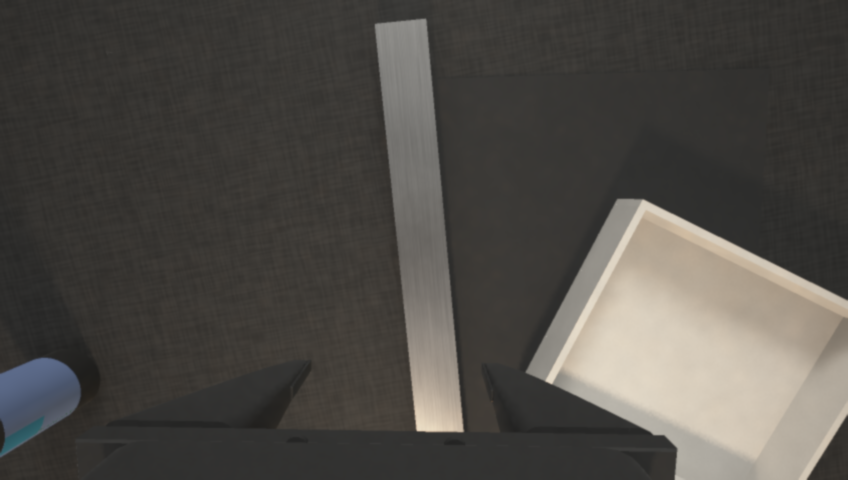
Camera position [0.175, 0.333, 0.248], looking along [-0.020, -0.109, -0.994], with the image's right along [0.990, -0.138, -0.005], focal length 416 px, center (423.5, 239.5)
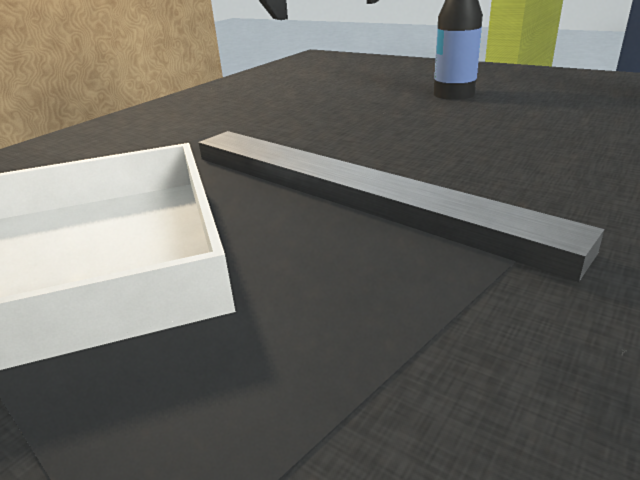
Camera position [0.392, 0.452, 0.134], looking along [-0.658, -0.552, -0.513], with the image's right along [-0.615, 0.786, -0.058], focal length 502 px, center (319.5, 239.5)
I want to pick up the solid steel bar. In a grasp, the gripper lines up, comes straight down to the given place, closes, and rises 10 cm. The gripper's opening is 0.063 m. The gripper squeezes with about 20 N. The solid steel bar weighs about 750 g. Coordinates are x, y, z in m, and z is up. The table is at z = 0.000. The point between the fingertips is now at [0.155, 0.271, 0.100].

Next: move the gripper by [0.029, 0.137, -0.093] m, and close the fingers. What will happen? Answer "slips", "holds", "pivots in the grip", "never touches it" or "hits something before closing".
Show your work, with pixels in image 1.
Open fingertips: [368, 54] and [481, 56]
Their height above the table: 0.007 m
Way in: clear.
The fingers overlap it by 0.006 m from their tips.
Width at the pads: 0.027 m
Once gripped, the pads press on it head-on.
Weight: about 750 g
Center of mass: [423, 259], 0.116 m horizontally from the middle of where it's gripped
That's more twist than the pads can resist.
Answer: pivots in the grip
